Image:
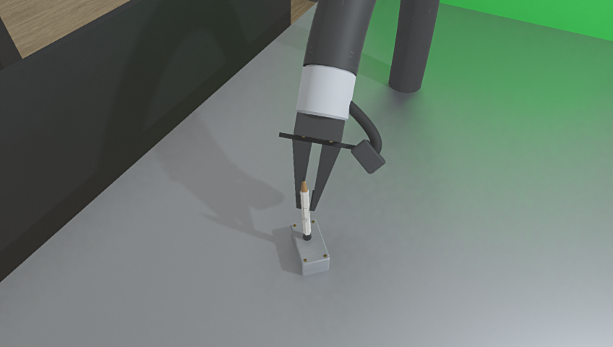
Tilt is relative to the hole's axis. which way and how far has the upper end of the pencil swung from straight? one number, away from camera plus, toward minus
+5°
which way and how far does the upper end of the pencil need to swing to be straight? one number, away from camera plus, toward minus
-5°
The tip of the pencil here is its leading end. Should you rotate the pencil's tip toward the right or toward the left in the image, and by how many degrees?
Toward the left, 4°
